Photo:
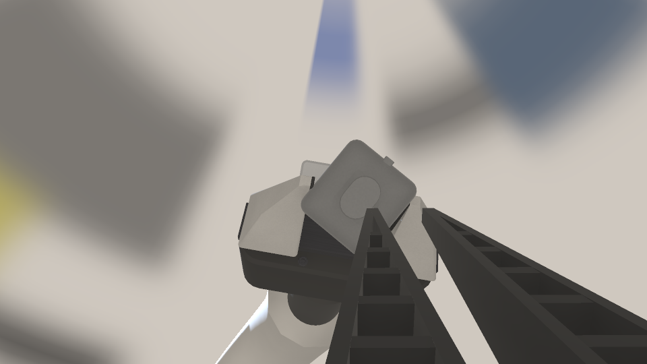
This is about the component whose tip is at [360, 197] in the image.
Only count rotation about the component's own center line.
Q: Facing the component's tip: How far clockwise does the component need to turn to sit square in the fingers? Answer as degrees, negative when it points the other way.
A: -29

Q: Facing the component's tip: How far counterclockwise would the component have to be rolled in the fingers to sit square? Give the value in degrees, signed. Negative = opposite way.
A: 29

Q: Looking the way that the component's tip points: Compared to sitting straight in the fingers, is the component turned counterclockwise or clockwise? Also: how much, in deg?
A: 29° counterclockwise
